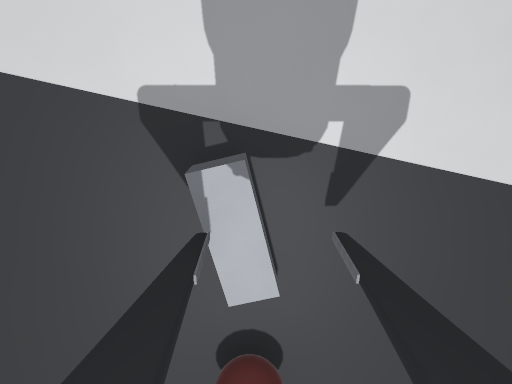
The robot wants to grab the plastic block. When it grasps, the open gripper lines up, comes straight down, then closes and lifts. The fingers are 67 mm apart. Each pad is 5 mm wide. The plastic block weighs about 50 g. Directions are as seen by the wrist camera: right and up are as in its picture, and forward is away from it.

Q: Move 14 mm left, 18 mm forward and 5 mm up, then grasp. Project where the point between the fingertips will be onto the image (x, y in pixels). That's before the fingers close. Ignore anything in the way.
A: [246, 222]

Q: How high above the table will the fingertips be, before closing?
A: 4 mm

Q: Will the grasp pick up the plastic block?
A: Yes.

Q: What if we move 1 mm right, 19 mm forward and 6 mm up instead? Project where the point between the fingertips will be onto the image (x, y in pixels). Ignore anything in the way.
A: [271, 221]

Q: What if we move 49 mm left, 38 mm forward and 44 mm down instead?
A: [196, 291]

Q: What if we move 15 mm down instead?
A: [271, 262]
